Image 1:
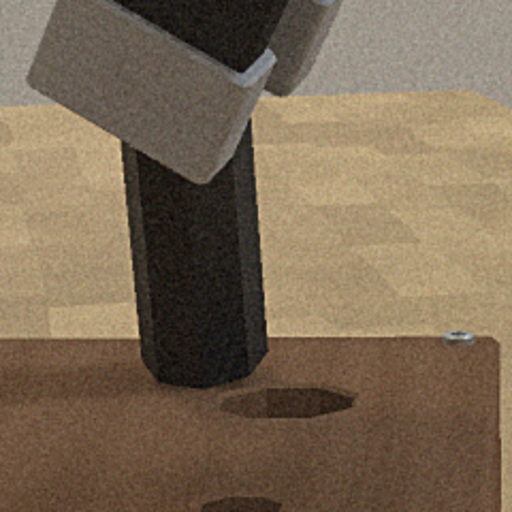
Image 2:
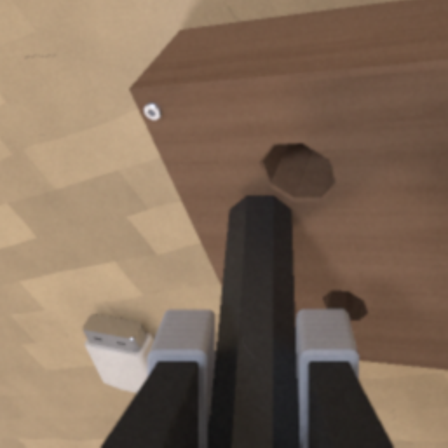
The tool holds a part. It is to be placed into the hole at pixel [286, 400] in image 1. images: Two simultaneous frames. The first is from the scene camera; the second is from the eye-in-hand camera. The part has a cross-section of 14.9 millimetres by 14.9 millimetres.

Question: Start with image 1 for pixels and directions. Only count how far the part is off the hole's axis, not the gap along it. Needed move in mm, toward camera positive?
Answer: 13.7 mm

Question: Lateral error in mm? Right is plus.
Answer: -10.0 mm

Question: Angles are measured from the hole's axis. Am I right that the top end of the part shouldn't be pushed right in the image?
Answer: No

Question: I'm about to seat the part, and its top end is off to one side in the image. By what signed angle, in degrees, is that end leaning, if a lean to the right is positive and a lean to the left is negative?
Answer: -3°

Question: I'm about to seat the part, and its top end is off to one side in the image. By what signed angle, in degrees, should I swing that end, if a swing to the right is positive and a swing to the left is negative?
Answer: 3°

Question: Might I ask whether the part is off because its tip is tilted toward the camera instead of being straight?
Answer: No

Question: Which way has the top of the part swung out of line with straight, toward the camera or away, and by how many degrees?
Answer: Toward the camera, 18°

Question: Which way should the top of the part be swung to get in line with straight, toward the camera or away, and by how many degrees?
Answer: Away from the camera, 18°
